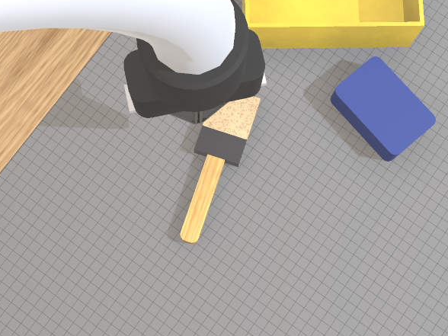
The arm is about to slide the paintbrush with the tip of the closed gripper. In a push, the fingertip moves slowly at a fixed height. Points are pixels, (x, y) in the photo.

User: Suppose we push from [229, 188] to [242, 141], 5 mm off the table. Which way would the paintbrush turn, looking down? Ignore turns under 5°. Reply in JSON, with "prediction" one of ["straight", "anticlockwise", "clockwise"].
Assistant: {"prediction": "anticlockwise"}
